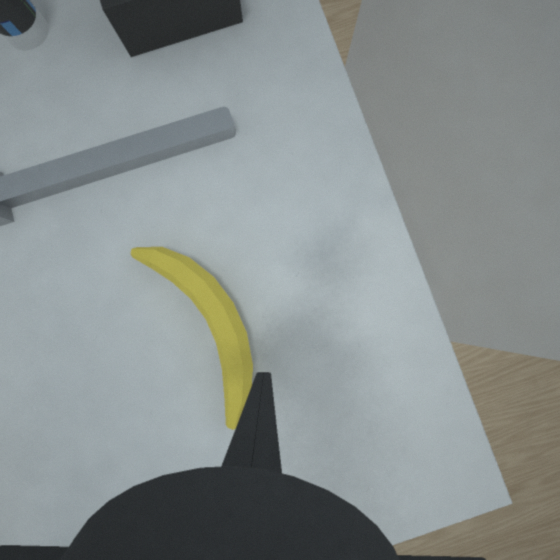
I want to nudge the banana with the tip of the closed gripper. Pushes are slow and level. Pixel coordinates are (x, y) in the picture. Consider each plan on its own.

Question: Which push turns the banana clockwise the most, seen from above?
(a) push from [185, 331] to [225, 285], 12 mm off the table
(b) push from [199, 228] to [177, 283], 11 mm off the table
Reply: (a)
